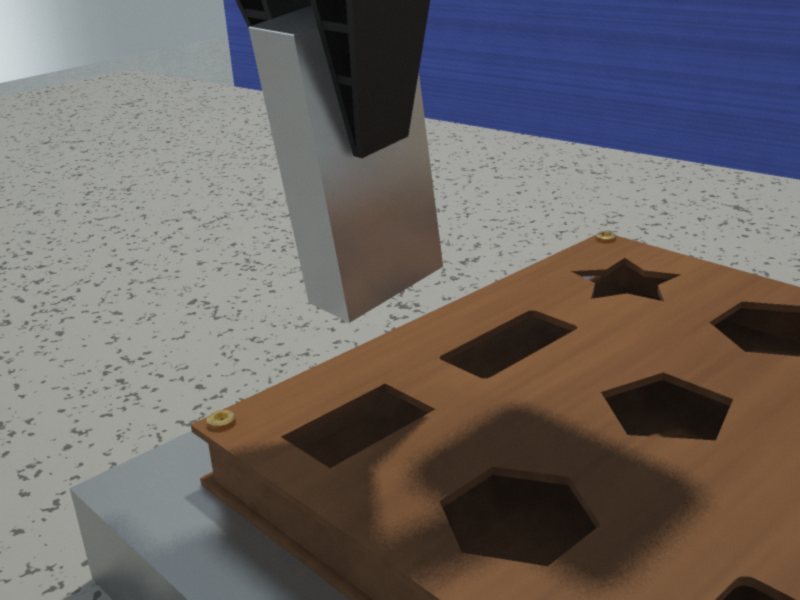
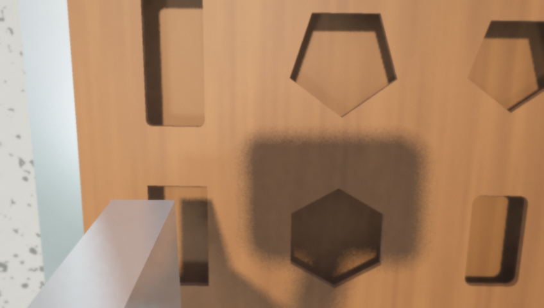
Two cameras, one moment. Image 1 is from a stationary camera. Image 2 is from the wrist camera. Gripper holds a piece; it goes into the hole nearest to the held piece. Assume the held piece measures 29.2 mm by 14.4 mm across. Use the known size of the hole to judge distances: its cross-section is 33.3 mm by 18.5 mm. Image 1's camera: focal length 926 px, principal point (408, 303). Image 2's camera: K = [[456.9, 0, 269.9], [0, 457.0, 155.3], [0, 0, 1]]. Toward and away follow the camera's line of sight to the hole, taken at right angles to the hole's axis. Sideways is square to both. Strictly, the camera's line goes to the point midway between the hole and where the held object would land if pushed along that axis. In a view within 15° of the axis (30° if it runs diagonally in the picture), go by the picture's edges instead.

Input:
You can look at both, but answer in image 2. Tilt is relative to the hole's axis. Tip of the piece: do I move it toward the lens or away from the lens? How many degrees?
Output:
Away from the lens, 5.9°

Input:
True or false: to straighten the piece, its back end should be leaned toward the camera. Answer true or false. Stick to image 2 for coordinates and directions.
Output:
true

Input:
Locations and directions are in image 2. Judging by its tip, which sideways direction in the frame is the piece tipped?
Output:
Left

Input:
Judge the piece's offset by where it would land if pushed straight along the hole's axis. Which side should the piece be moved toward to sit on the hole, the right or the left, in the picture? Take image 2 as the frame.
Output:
right

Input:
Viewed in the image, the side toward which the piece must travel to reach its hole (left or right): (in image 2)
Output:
Right

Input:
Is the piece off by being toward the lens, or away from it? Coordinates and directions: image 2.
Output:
Toward the lens, 7.2 mm.

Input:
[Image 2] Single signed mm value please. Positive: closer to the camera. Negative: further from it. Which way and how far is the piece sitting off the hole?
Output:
7.2

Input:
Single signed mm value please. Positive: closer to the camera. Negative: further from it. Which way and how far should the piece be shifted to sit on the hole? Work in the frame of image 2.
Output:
-7.2
